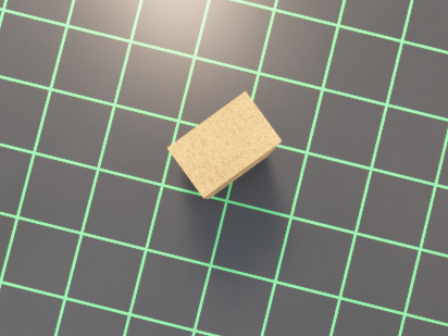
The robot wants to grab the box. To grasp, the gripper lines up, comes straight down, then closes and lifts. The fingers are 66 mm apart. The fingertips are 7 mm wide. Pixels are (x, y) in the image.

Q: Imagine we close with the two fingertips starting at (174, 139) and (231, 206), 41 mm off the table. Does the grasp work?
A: Yes
